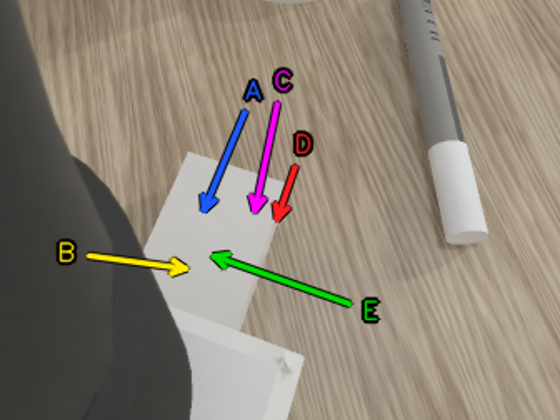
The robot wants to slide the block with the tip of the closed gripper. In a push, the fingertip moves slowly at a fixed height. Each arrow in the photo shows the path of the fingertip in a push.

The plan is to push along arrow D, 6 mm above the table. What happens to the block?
It slides, and turns clockwise by about 10° (seen from above).
